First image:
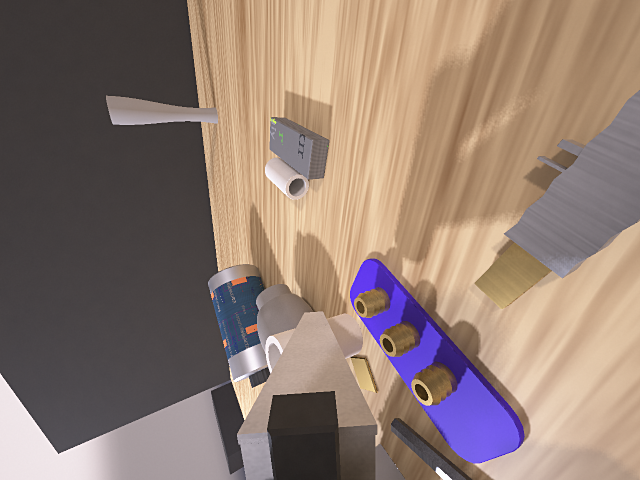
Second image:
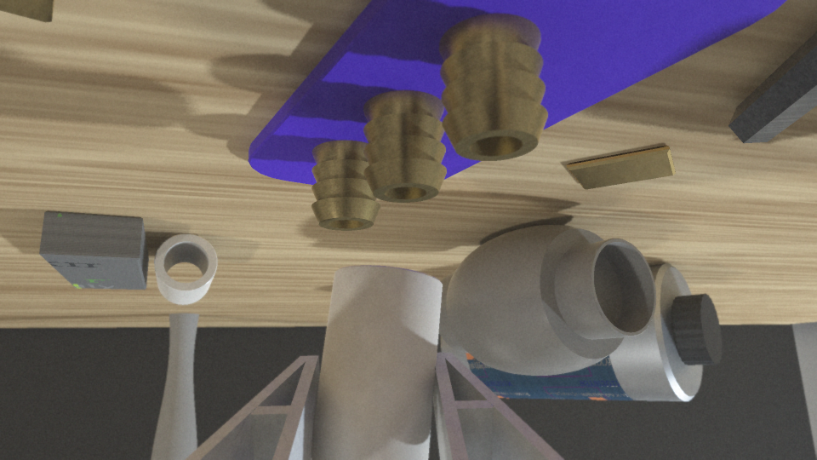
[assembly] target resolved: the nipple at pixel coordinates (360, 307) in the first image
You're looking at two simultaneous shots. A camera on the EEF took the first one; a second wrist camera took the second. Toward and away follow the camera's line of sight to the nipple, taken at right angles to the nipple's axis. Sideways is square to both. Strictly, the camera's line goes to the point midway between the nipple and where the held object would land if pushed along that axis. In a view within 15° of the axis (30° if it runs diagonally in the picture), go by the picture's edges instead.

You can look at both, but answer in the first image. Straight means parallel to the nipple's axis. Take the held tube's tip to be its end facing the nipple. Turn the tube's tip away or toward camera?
toward
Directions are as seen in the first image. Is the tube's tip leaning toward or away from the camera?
It's leaning away from the camera.
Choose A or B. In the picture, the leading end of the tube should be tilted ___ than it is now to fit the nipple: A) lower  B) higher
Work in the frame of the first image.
B
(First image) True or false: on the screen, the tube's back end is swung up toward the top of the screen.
True
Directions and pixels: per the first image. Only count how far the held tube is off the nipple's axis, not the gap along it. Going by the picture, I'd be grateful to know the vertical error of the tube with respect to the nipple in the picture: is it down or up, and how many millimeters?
Down, 9.3 mm
